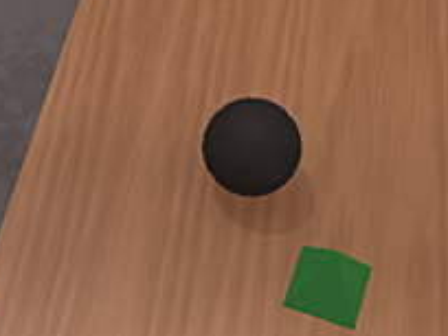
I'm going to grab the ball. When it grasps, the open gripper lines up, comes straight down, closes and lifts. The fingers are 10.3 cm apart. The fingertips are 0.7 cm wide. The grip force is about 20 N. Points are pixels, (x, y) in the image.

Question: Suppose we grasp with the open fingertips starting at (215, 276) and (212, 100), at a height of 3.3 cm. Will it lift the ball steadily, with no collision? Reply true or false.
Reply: false
